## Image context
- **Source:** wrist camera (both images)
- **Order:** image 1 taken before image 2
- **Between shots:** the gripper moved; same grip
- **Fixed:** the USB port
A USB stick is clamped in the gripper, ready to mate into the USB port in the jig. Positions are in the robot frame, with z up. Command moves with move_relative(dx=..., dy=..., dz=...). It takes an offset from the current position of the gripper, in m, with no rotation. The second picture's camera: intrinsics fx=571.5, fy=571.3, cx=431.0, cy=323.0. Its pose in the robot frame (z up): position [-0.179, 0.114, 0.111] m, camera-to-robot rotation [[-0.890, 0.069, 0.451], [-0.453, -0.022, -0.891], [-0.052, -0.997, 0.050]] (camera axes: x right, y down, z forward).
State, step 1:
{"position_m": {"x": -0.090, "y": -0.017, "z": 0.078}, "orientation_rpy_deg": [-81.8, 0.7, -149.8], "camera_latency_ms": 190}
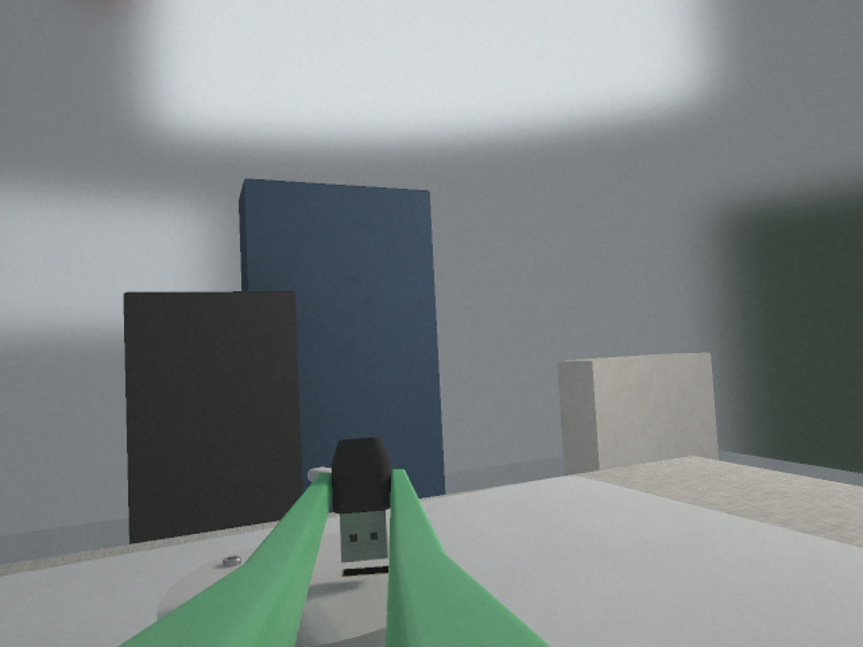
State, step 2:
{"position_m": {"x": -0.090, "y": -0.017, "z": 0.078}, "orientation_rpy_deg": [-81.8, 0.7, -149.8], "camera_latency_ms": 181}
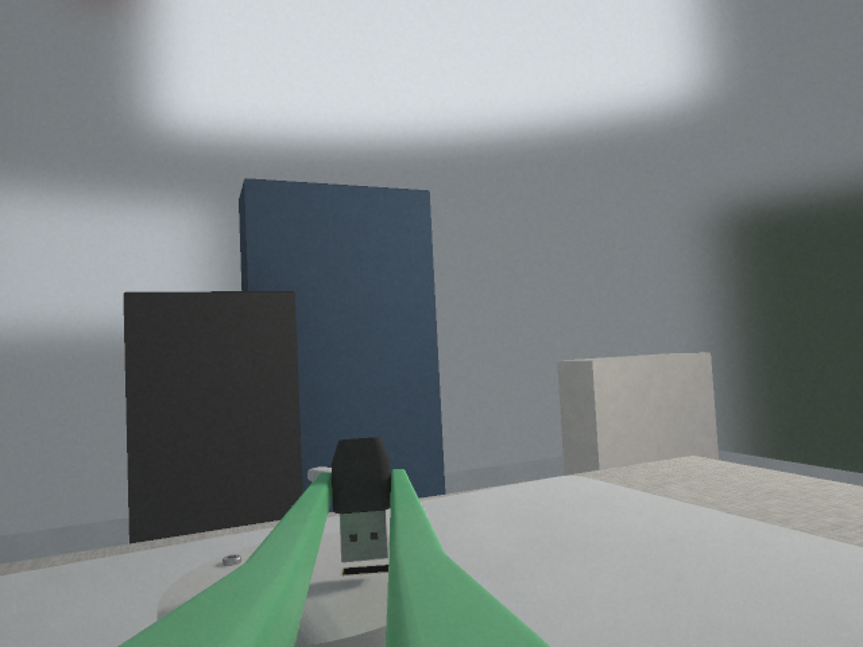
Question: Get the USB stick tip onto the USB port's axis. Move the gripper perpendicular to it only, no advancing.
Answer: move_relative(dx=0.003, dy=-0.004, dz=0.000)

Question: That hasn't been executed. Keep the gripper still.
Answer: move_relative(dx=0.000, dy=0.000, dz=0.000)

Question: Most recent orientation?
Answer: [-81.8, 0.7, -149.8]
